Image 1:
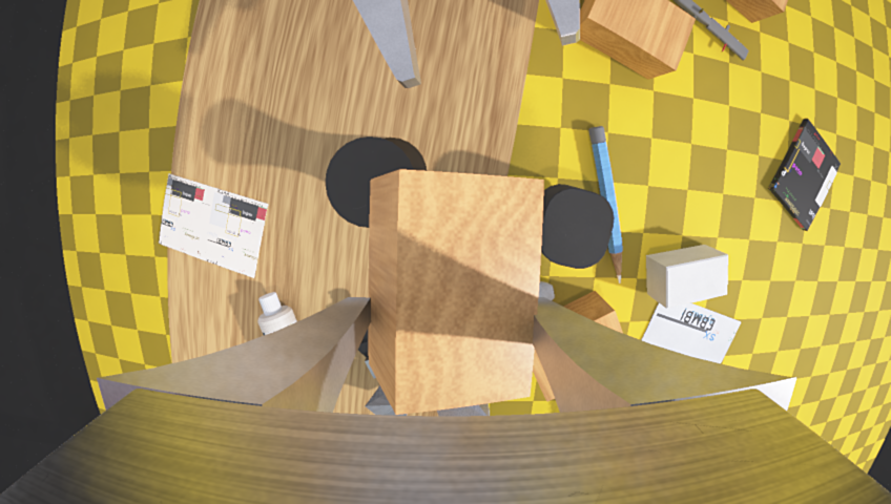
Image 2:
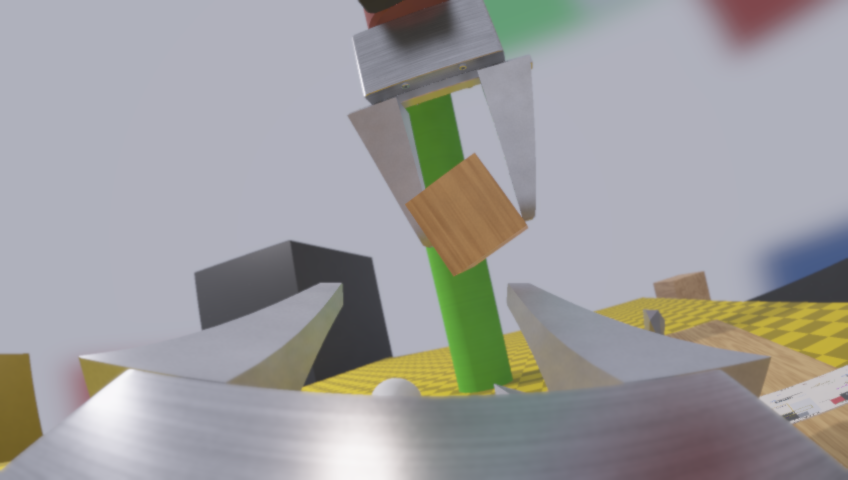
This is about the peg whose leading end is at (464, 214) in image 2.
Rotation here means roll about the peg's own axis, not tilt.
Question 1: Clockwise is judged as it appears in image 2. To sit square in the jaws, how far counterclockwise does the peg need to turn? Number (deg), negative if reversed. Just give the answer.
-20
